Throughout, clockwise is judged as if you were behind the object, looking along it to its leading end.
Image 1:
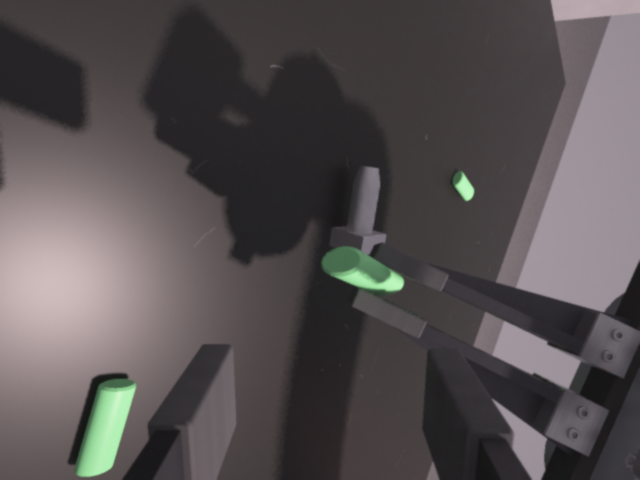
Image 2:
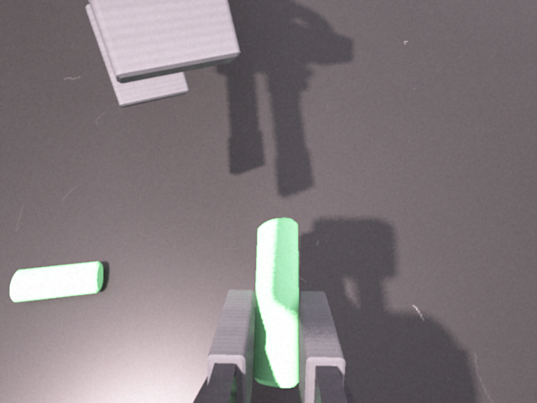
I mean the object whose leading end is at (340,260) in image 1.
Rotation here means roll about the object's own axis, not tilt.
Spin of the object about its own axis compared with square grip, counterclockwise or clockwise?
Clockwise
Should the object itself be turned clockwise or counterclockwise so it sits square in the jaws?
Counterclockwise
